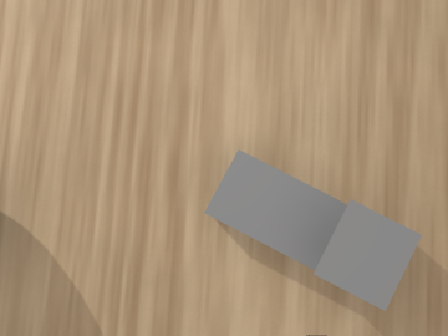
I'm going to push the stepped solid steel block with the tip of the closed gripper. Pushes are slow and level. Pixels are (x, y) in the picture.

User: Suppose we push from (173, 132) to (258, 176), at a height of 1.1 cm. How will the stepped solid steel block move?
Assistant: It slides along with almost no turn.
